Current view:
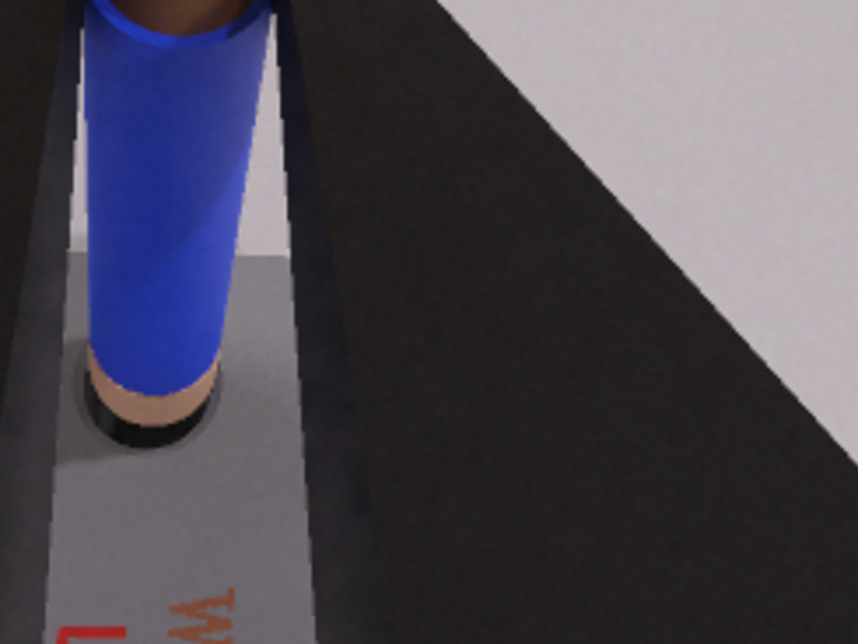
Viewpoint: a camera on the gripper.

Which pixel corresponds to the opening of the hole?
[147, 381]
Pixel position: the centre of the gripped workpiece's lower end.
[152, 364]
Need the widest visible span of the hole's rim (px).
129 px
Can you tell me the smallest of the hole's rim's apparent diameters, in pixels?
124 px
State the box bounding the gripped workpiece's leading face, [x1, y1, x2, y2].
[99, 313, 205, 418]
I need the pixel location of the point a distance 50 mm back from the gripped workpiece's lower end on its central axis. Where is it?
[166, 172]
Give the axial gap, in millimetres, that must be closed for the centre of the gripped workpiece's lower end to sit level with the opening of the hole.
8 mm
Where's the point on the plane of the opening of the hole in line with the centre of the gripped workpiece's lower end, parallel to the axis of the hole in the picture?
[153, 393]
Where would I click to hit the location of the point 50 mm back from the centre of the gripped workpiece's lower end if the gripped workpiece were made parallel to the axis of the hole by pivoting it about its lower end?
[145, 140]
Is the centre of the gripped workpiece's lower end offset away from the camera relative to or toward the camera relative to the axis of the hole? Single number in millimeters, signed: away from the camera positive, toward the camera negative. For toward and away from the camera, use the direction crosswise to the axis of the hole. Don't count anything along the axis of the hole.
-1
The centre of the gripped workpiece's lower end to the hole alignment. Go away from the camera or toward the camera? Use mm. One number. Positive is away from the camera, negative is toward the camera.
1
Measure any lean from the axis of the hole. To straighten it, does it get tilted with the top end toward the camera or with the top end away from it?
Top away
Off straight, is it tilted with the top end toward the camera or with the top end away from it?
Top toward
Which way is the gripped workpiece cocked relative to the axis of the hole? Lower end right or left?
Left
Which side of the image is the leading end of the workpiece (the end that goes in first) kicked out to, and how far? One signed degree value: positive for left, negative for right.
2°
